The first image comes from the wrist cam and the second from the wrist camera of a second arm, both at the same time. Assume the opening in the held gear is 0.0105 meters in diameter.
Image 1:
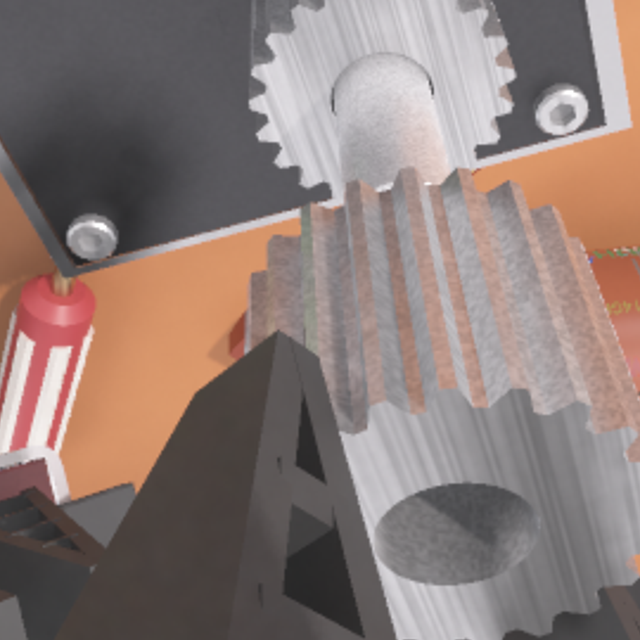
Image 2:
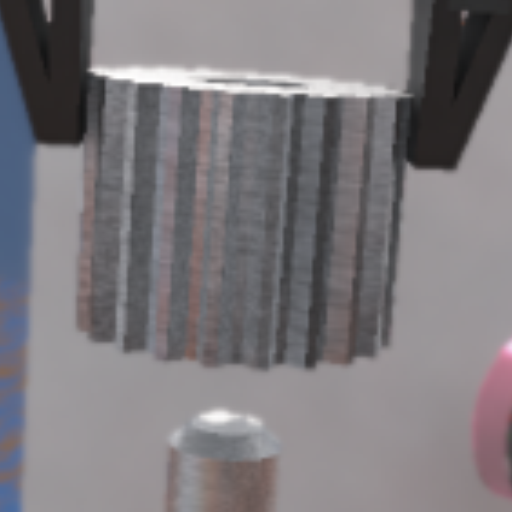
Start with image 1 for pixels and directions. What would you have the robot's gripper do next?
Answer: It's lined up and straight, so guide it straight on.
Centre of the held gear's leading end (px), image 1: (417, 307)
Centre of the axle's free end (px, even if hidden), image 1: (406, 240)
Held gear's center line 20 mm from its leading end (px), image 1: (453, 518)
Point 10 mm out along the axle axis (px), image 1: (419, 320)
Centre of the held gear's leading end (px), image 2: (233, 330)
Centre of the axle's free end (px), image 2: (227, 423)
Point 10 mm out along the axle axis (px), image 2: (234, 312)
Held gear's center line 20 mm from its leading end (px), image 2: (248, 98)
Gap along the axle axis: 8 mm
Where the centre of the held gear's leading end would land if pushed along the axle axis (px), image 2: (227, 423)
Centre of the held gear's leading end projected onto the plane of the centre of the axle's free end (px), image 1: (406, 240)
